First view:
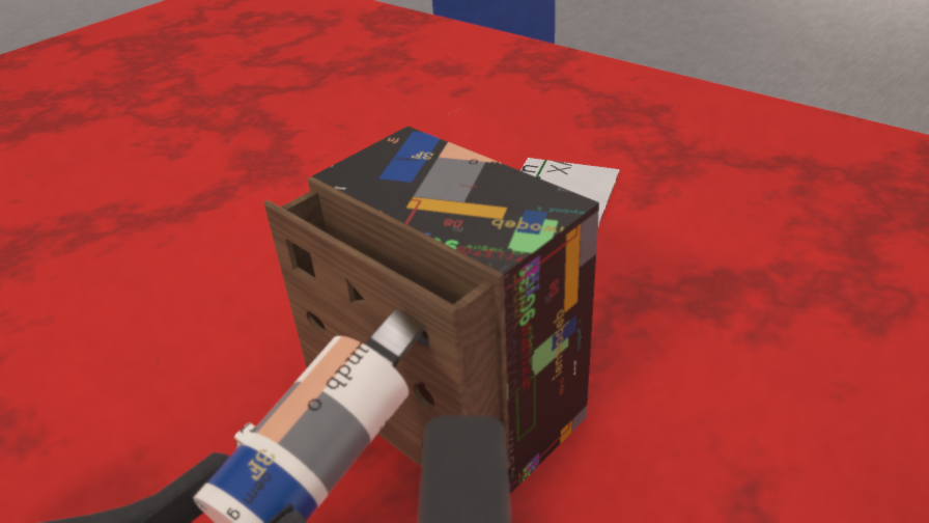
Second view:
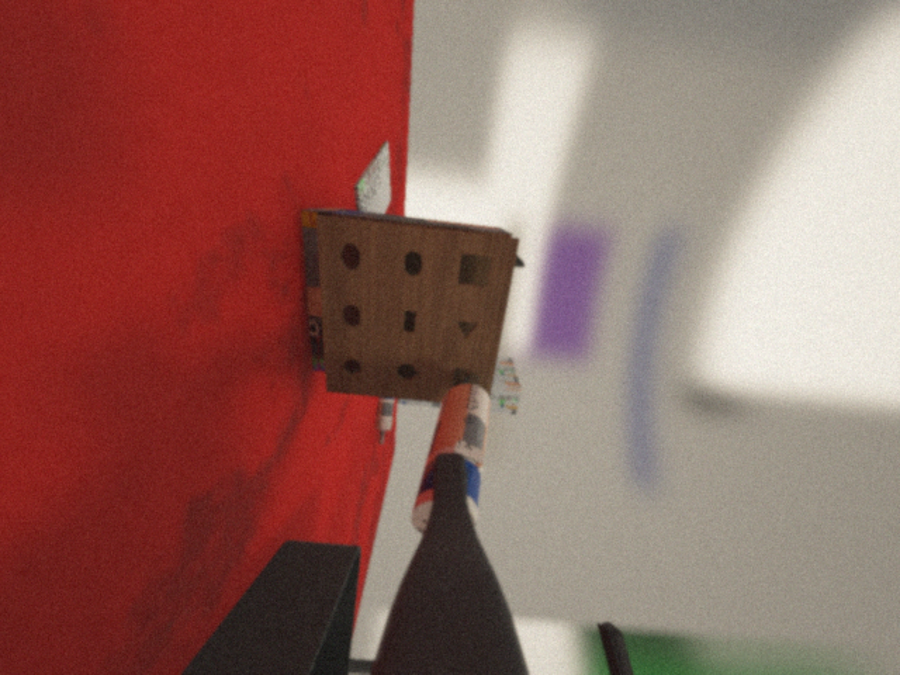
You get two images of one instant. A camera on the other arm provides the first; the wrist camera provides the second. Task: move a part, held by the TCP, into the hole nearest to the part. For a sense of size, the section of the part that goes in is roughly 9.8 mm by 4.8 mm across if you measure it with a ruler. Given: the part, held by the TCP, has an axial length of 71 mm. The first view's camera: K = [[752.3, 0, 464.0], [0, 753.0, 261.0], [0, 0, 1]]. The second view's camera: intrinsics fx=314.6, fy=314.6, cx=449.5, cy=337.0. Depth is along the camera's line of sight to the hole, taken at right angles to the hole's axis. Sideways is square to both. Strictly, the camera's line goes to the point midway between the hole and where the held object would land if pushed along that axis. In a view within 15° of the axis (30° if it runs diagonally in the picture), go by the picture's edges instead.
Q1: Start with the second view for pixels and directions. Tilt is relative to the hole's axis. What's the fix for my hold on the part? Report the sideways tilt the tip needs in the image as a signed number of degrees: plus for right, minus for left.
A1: -10°
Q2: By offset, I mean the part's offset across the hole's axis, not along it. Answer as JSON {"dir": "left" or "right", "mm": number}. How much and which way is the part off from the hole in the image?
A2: {"dir": "right", "mm": 5.3}
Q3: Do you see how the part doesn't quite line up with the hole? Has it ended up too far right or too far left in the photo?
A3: It's ended up too far right.
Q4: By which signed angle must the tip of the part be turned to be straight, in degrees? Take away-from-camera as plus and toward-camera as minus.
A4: +7°
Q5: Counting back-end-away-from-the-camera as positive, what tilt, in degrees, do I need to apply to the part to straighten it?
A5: -7 degrees
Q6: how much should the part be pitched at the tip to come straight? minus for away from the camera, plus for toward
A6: -7°
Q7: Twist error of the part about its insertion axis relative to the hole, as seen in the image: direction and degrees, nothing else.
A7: clockwise 21°
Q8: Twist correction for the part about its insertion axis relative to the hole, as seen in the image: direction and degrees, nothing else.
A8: counterclockwise 21°
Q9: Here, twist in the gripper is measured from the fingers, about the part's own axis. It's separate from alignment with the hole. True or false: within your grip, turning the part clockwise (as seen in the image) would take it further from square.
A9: True
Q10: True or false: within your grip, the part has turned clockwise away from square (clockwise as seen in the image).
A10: True
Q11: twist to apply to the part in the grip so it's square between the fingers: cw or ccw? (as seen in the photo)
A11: ccw
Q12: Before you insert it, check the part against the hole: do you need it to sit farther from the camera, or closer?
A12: Closer
